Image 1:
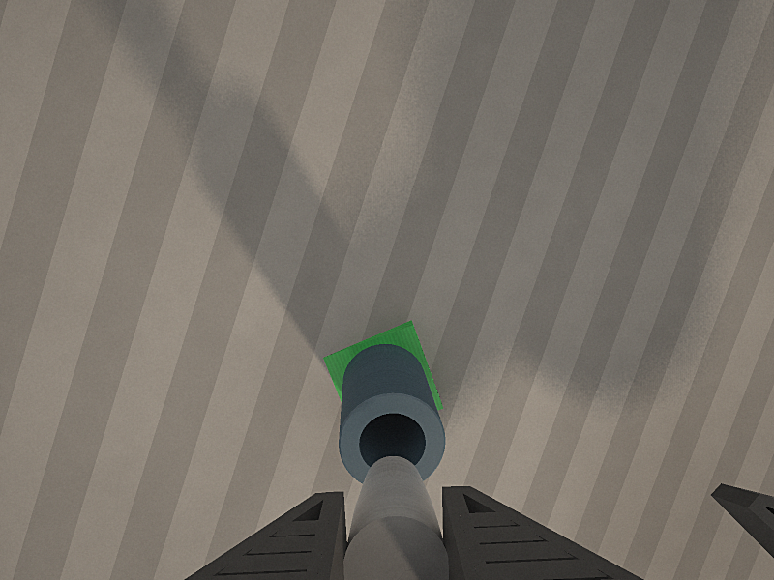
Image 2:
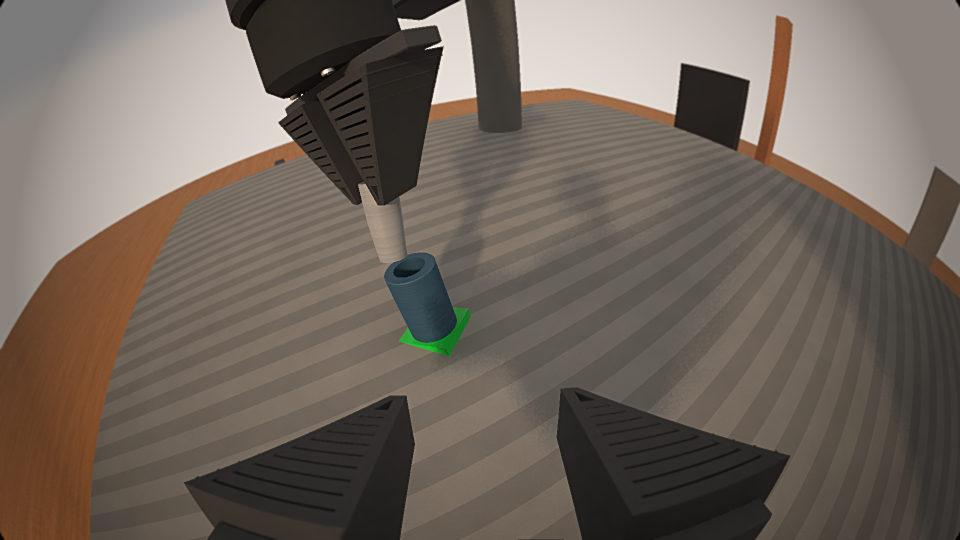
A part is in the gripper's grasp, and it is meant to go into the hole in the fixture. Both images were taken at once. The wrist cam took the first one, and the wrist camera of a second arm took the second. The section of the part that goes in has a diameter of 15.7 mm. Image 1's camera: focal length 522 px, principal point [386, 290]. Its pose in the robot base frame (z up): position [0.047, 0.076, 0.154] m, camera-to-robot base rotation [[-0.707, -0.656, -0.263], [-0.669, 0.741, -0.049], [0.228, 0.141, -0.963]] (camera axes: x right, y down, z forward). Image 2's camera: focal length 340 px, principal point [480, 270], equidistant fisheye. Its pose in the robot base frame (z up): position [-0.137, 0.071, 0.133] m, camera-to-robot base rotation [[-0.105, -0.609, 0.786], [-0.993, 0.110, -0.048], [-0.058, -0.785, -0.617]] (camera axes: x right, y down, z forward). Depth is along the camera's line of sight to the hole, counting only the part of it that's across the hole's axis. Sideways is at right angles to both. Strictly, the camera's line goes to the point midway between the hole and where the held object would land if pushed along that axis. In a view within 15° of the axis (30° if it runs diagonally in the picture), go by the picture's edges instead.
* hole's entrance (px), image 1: [392, 444]
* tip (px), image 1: [393, 484]
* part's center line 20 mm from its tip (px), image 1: [394, 524]
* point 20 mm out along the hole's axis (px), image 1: [399, 493]
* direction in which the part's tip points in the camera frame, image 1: [0.00, 0.00, 1.00]
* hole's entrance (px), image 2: [409, 267]
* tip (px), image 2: [393, 257]
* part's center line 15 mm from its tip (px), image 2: [386, 225]
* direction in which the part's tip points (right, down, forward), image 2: [0.13, 0.91, 0.39]
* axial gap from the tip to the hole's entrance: 8.8 mm
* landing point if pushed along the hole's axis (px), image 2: [400, 273]
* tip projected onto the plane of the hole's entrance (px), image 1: [390, 463]
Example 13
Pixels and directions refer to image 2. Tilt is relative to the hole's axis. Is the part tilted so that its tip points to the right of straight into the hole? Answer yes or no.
no
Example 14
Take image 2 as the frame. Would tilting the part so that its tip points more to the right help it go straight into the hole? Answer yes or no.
yes
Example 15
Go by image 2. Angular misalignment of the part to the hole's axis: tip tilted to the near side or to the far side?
near side
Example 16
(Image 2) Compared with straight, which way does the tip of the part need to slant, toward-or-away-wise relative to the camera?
Away from the camera
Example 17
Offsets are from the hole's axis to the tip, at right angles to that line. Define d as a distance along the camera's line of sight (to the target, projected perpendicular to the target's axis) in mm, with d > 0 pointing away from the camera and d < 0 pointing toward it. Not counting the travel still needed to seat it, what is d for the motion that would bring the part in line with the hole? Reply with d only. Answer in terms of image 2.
1.9
